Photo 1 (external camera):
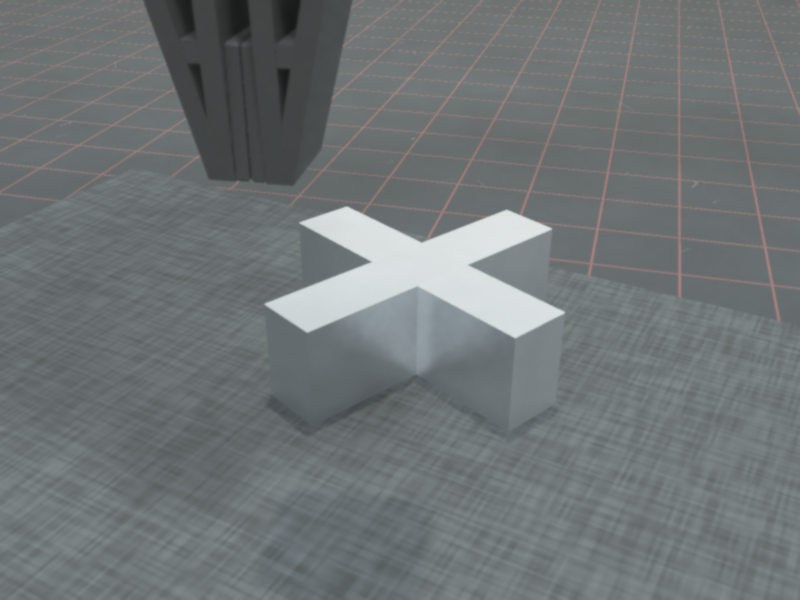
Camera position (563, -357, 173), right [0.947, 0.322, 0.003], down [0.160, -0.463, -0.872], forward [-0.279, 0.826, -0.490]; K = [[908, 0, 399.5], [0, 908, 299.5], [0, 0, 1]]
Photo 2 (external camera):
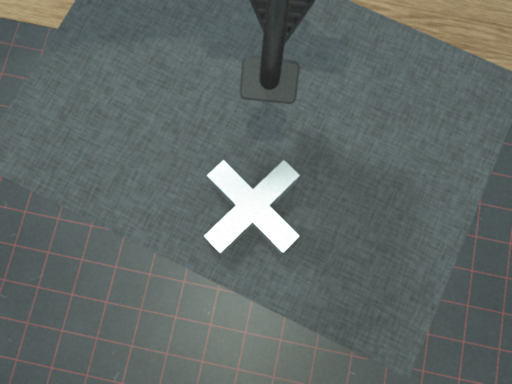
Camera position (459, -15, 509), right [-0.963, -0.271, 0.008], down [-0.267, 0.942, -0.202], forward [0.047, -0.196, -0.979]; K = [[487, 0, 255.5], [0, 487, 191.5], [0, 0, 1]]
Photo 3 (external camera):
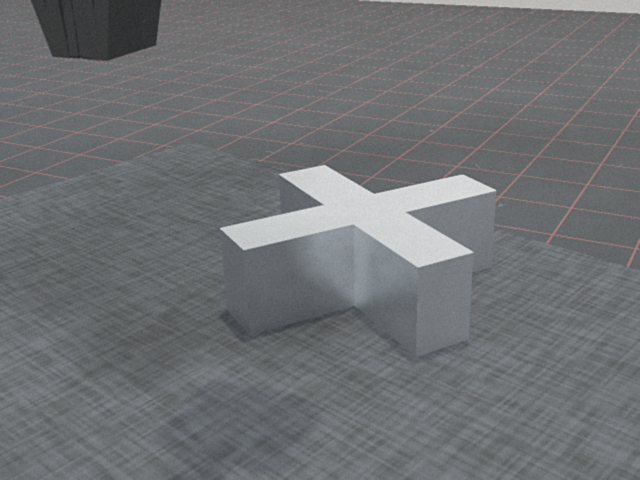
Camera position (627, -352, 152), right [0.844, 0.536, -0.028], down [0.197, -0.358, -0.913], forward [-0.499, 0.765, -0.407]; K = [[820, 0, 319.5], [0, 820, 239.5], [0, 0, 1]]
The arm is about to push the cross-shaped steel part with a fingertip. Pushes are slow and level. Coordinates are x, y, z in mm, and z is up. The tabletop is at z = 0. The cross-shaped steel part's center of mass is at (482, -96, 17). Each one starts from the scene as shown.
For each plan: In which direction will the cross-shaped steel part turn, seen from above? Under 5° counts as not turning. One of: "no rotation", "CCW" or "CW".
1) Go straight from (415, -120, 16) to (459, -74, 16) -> CW
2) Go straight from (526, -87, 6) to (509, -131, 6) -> CW
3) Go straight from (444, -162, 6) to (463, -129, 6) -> no rotation
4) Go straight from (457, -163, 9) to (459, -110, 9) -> CW
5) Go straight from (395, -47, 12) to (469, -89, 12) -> no rotation
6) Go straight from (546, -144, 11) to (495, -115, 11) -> CW
